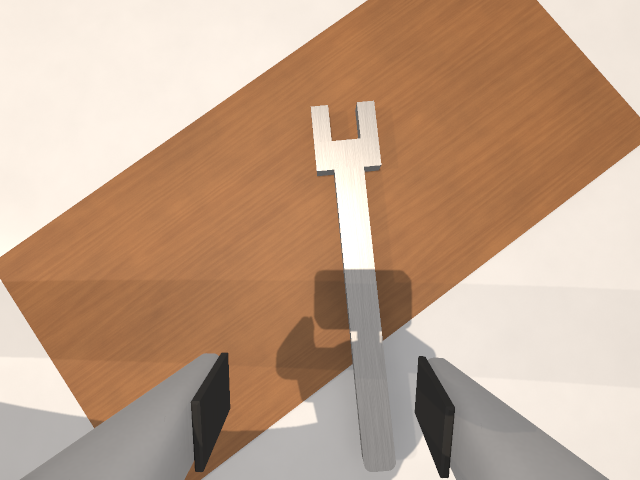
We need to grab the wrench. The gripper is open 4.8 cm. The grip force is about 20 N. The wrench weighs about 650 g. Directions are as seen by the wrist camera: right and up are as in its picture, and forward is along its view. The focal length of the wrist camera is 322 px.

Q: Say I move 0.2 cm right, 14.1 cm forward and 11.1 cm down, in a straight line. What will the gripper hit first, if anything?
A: The wrench

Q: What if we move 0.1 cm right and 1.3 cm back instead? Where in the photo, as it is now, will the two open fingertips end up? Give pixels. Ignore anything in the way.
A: (216, 406) and (437, 411)

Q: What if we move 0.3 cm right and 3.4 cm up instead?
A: (243, 250) and (429, 253)
